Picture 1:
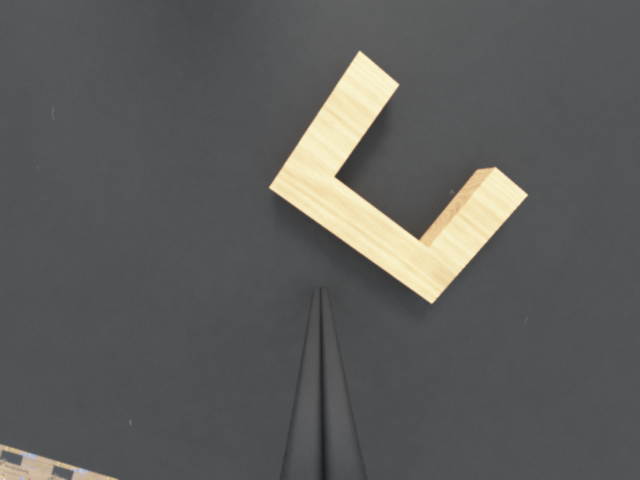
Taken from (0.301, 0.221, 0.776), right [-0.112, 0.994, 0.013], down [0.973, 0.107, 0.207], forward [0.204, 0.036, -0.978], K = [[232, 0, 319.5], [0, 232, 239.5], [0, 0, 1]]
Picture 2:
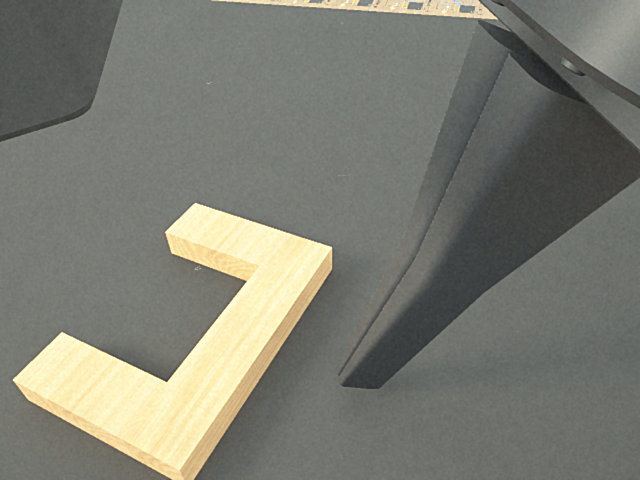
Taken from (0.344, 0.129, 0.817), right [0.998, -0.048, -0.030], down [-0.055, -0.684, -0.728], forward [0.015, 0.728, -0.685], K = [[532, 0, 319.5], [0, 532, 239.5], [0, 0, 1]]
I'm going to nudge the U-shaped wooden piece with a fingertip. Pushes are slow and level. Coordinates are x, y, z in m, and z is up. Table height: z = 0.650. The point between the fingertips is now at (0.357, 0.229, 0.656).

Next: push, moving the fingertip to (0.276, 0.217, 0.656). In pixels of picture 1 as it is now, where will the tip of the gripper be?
(314, 136)

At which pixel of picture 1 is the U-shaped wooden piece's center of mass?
(386, 202)

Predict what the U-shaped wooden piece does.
It slides, and turns clockwise by about 25° (seen from above).
